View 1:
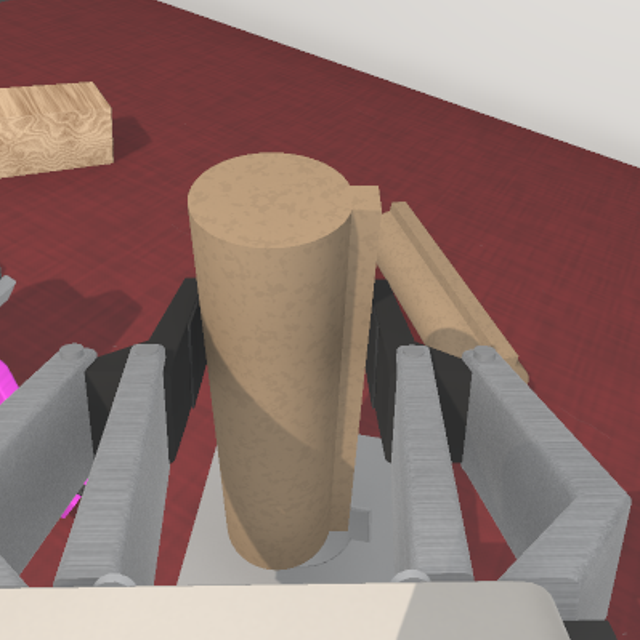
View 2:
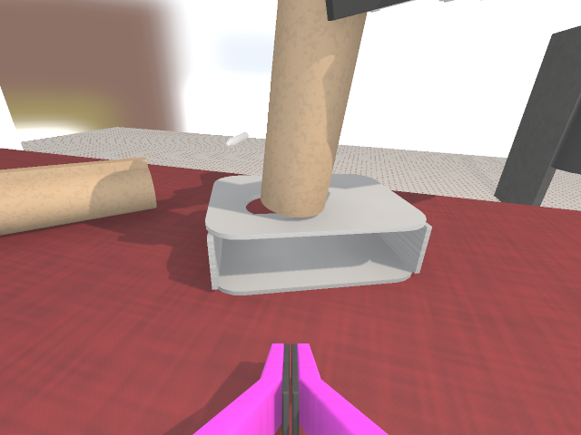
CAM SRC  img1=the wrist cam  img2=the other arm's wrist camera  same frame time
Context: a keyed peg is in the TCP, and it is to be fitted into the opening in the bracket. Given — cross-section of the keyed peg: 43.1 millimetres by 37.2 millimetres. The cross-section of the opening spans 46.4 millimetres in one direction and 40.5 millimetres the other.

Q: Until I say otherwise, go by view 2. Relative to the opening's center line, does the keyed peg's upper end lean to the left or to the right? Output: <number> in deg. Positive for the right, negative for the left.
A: 6
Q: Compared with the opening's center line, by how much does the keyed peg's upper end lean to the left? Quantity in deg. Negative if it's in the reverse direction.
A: -6
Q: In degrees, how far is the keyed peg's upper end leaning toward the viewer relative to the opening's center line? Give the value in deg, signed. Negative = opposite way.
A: 5
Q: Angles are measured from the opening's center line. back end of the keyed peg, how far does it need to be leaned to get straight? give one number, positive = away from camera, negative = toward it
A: +5°
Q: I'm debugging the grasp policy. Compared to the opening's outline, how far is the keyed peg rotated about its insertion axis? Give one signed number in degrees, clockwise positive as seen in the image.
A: -7°
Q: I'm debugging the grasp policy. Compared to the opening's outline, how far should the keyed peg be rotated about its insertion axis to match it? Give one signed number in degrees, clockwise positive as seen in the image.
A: 7°
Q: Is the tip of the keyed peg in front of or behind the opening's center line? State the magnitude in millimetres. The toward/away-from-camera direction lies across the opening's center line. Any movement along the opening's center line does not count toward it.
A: in front, 6.2 mm
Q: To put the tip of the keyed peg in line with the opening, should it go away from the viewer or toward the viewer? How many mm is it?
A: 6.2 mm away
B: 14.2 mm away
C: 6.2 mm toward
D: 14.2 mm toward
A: A
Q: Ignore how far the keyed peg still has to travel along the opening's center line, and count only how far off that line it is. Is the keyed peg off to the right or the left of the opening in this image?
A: The right
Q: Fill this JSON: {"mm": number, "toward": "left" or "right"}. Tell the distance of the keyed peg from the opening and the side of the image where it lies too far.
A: {"mm": 7.9, "toward": "right"}
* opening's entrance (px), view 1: [300, 513]
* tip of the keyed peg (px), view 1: [279, 518]
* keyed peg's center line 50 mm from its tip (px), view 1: [277, 436]
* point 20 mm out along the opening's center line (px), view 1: [307, 480]
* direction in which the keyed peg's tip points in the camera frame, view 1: [-0.04, 0.76, 0.64]
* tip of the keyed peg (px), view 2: [292, 200]
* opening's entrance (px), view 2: [279, 203]
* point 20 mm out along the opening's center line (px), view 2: [279, 171]
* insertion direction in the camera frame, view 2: [-0.03, 0.91, 0.42]
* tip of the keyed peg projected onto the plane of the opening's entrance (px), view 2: [292, 208]
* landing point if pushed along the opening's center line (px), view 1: [277, 526]
